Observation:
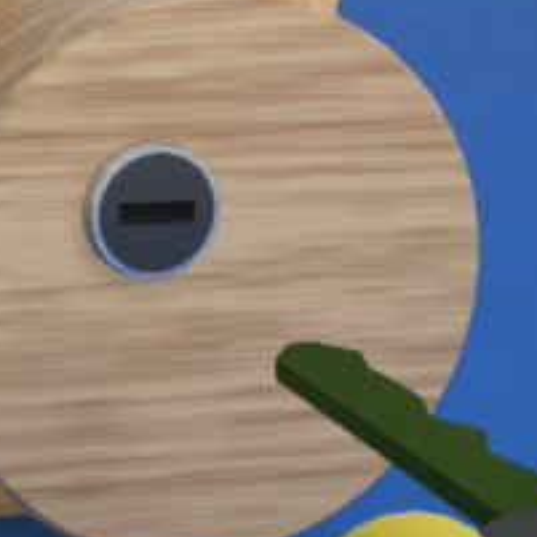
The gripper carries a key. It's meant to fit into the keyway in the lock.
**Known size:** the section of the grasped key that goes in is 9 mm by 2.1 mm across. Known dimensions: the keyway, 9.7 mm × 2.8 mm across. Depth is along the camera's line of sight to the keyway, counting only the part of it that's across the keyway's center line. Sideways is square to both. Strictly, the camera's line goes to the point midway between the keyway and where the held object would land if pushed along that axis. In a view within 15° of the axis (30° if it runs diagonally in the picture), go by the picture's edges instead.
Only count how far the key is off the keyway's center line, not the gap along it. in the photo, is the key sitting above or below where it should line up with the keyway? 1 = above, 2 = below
2
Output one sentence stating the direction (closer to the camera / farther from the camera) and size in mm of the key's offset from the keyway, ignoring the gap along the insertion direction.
The key is 1.1 mm closer to the camera.
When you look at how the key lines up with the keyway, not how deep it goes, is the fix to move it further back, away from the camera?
Yes
